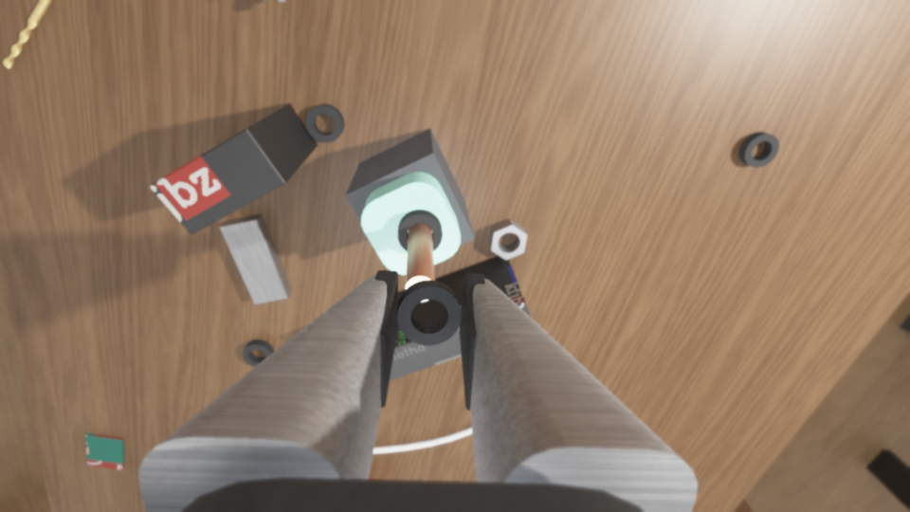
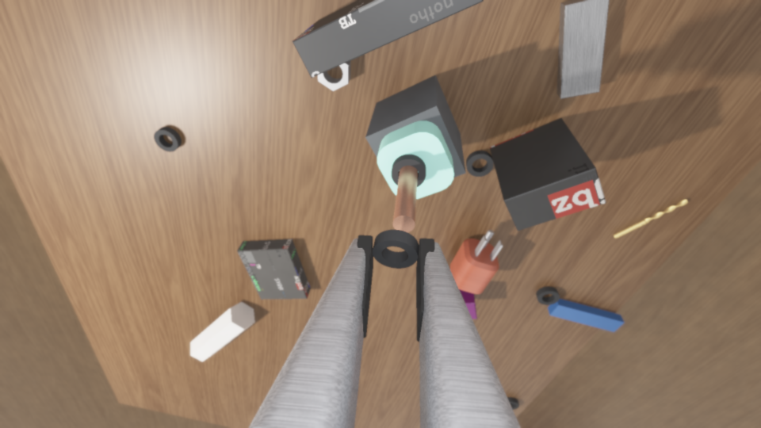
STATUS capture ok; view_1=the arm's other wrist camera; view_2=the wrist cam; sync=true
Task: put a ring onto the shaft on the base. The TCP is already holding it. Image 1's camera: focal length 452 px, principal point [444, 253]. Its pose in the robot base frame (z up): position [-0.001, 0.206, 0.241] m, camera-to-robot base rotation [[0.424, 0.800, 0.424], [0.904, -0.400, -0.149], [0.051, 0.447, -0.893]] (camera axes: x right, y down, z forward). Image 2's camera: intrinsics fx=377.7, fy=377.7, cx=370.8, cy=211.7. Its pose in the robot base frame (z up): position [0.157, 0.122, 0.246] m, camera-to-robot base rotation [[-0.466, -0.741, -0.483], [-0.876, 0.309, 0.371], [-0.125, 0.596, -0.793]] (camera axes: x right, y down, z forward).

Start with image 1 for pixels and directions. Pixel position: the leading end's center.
[428, 308]

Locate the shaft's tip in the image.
[420, 289]

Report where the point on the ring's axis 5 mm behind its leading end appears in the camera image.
[429, 315]

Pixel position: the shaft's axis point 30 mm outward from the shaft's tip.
[421, 347]

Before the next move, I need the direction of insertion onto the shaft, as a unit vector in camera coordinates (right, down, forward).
[-0.05, -0.45, 0.89]

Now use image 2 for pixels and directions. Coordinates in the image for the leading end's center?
[396, 243]

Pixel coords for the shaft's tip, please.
[403, 224]

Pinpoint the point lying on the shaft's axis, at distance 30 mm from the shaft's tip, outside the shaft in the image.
[399, 274]

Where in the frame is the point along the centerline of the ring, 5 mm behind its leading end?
[395, 253]

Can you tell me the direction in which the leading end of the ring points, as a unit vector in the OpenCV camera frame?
[0.16, -0.72, 0.68]

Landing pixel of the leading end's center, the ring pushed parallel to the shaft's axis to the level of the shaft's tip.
[398, 225]

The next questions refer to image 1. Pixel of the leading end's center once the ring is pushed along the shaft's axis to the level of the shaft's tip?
[427, 287]

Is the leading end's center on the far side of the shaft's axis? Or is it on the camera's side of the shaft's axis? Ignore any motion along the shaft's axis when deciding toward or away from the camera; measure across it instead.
Camera's side

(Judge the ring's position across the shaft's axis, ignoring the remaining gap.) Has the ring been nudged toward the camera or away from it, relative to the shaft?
Toward it

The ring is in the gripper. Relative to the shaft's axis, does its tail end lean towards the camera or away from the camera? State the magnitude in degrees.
9° towards

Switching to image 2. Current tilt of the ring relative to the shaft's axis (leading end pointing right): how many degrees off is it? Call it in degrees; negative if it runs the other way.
2

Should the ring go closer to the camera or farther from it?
Closer

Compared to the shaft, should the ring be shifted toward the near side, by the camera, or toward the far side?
Toward the near side, 0.8 mm.
